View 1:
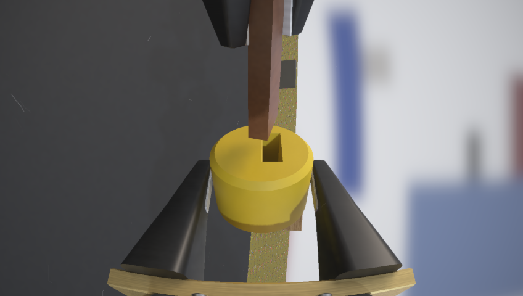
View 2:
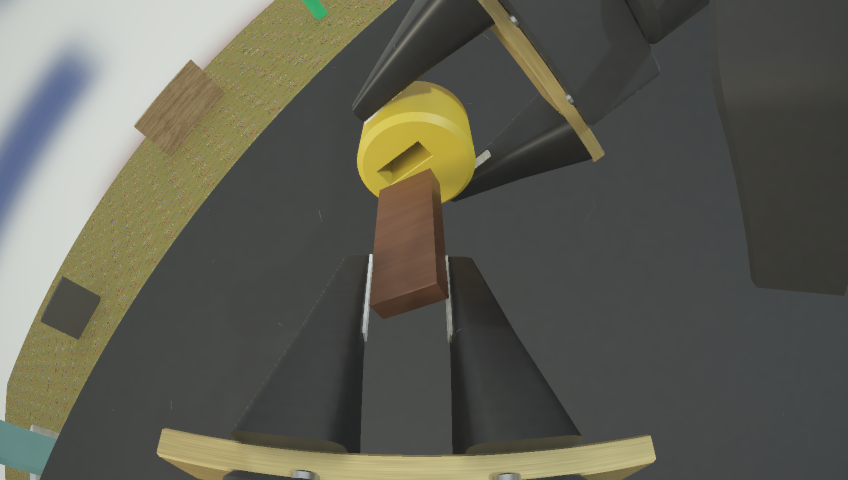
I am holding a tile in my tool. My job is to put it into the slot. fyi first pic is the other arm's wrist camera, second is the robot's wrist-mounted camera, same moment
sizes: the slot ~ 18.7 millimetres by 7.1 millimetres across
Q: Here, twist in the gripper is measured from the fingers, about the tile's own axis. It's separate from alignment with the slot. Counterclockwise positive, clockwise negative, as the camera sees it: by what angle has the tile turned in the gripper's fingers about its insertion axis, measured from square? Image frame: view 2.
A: 29°

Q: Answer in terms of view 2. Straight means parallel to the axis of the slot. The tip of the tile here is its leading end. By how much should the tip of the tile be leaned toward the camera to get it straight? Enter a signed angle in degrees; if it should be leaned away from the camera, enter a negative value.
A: 2°

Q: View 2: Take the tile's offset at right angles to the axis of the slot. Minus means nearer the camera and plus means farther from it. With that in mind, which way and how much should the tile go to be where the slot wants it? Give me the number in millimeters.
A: -2.2 mm

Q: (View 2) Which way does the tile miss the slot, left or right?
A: right

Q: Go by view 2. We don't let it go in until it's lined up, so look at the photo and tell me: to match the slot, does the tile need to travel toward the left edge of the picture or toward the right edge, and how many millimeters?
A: Toward the left edge, 2.0 mm

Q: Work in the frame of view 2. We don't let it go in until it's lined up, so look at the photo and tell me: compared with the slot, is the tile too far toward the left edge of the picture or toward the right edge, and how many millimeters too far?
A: Toward the right edge, 2.0 mm

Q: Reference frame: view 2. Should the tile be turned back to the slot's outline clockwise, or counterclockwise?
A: counterclockwise

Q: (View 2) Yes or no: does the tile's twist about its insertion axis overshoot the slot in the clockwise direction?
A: Yes

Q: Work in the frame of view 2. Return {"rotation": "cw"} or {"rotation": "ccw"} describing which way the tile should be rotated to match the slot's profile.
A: {"rotation": "ccw"}
